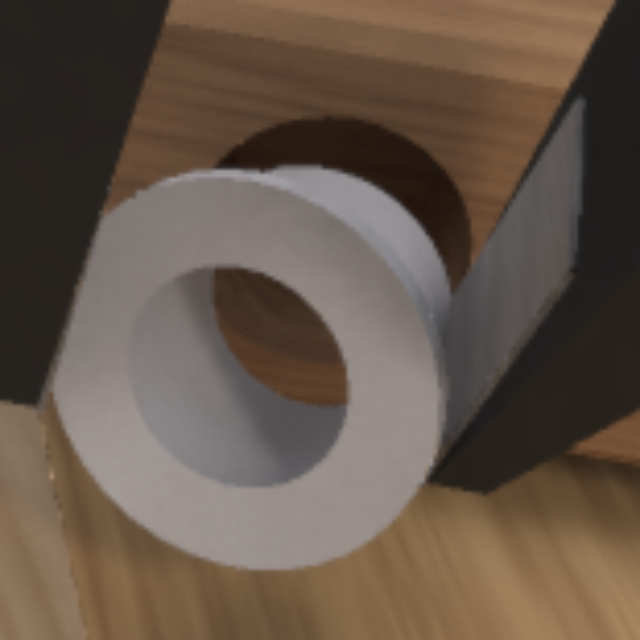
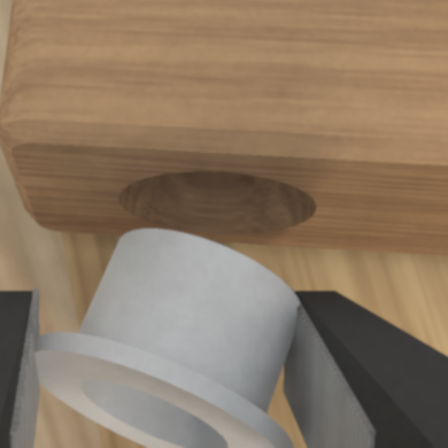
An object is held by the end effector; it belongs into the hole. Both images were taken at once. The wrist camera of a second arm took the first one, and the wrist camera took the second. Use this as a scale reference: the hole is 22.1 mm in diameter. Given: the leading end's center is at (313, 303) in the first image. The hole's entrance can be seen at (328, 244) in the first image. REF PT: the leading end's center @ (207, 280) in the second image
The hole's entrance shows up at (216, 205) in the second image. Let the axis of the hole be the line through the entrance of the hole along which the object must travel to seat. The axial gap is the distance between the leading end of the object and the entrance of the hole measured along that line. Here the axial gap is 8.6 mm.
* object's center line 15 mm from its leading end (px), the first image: (242, 371)
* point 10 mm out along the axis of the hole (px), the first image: (322, 308)
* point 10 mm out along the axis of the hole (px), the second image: (212, 292)
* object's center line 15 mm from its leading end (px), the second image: (158, 405)
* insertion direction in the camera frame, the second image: [0.08, -0.93, 0.37]
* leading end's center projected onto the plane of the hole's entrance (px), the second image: (210, 206)
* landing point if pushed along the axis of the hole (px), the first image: (319, 249)

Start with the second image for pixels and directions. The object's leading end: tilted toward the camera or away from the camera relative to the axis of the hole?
away

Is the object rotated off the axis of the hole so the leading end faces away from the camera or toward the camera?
away

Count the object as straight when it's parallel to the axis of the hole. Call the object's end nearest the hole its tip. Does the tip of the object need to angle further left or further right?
Further left

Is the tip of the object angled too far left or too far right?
Too far right
